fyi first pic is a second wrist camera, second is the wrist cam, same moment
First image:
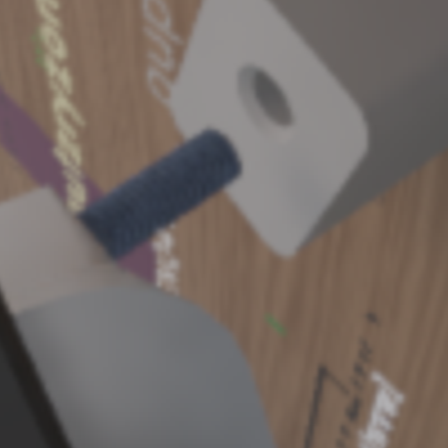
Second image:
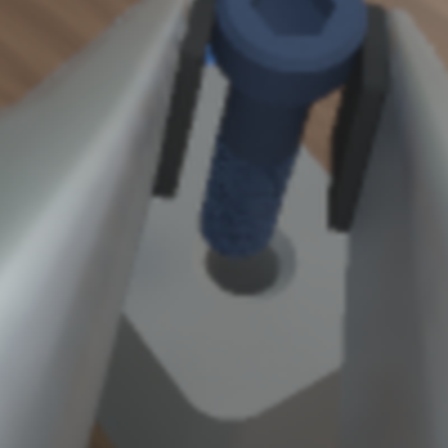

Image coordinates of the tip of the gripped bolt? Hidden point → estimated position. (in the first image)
(222, 153)
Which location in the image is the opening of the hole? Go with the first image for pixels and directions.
(264, 104)
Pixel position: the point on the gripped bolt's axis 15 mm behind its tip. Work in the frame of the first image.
(153, 199)
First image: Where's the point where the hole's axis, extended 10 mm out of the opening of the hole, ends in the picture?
(219, 131)
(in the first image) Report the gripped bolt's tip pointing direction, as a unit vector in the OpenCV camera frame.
[0.81, -0.51, 0.28]
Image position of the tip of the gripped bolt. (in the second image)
(235, 226)
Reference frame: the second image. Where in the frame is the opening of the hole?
(244, 257)
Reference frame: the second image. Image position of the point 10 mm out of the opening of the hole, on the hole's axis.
(254, 223)
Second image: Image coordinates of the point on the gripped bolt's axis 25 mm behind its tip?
(259, 137)
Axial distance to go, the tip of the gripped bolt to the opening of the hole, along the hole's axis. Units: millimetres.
12 mm
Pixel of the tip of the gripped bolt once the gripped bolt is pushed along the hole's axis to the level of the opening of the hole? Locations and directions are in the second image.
(224, 269)
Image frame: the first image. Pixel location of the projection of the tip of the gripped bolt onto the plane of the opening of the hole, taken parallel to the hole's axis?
(278, 119)
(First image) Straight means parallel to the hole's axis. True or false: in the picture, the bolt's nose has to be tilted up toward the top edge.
False
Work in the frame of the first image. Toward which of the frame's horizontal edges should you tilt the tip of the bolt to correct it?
Toward the bottom edge
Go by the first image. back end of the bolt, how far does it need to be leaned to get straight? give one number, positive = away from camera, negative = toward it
+4°
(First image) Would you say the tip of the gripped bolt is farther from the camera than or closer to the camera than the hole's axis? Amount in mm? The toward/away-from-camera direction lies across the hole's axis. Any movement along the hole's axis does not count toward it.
1 mm closer
